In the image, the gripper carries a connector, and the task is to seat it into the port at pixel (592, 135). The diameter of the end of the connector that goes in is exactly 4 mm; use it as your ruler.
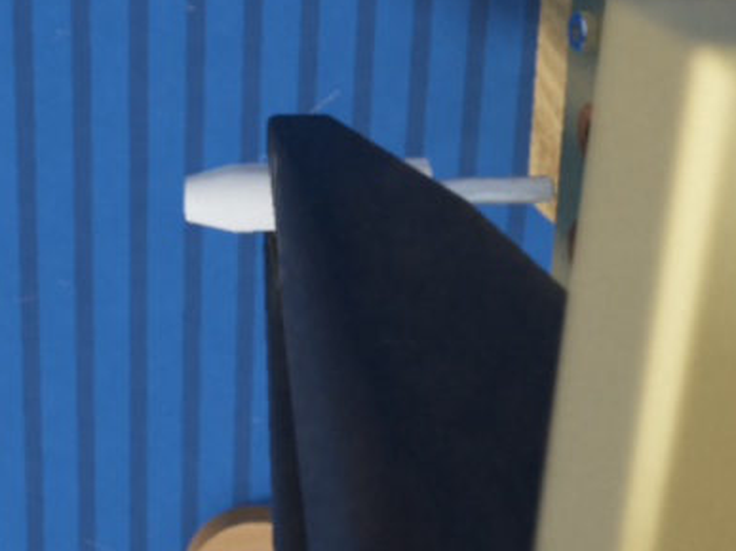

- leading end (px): (552, 188)
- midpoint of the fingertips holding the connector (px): (296, 182)
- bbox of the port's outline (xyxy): [585, 119, 600, 151]
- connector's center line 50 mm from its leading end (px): (212, 197)
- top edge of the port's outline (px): (591, 119)
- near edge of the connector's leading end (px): (555, 188)
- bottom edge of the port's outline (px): (593, 151)
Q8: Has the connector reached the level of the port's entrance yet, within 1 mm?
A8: no
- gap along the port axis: 4.0 mm
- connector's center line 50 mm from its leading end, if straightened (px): (213, 198)
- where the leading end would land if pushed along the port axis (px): (579, 187)
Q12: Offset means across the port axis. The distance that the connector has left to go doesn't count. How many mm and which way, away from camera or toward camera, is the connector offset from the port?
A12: 5.7 mm away from the camera.
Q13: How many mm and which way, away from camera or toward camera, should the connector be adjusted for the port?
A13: 5.7 mm toward the camera.
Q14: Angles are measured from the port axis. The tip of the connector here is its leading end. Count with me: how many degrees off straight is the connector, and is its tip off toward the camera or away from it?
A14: 8 degrees, toward the camera.
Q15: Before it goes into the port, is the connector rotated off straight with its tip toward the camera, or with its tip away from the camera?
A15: It's rotated with its tip toward the camera.
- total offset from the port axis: 9.4 mm
